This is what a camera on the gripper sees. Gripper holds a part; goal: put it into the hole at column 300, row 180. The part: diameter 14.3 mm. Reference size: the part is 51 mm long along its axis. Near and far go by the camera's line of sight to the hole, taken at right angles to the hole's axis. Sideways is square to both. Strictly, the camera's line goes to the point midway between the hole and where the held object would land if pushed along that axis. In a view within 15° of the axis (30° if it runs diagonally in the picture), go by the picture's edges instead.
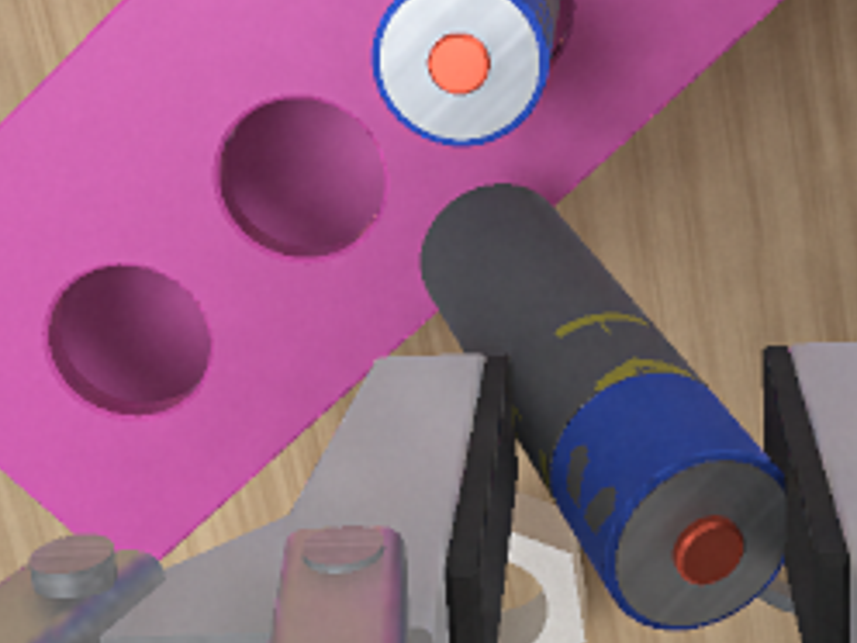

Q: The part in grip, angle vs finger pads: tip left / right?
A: left
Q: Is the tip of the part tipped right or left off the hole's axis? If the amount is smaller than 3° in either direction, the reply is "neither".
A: left
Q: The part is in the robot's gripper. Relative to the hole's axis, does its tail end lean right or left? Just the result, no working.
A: right
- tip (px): (492, 252)
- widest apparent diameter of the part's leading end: 152 px
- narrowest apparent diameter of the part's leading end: 131 px
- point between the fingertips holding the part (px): (639, 409)
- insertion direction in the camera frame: [-0.01, -0.28, 0.96]
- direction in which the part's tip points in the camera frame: [-0.35, -0.37, 0.86]
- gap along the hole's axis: 10 mm
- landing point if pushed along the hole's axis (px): (499, 220)
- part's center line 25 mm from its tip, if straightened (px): (471, 350)
